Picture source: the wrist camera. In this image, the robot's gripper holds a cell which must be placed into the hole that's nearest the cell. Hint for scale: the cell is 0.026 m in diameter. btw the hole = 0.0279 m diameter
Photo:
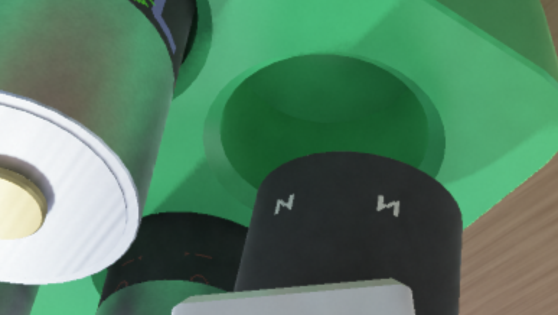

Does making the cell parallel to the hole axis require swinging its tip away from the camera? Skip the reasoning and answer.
Yes
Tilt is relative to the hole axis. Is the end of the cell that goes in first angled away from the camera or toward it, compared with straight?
toward
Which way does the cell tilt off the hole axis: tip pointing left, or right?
Right
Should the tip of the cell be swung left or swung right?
It should be swung left.
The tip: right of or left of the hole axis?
Right
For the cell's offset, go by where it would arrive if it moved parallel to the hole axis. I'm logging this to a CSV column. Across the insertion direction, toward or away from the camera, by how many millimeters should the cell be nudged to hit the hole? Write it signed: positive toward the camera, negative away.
3
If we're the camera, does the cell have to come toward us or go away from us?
toward us
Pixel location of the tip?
(358, 214)
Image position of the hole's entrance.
(323, 148)
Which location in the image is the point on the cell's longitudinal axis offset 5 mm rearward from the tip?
(353, 248)
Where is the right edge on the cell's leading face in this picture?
(461, 227)
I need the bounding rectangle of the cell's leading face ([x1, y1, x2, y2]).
[257, 149, 462, 269]
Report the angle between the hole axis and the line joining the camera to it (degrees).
43°
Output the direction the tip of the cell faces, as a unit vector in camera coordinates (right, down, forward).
[0.16, -0.75, 0.64]
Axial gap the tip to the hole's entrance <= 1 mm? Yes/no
No
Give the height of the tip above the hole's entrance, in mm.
9 mm
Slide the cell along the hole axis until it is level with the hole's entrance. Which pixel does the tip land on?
(358, 164)
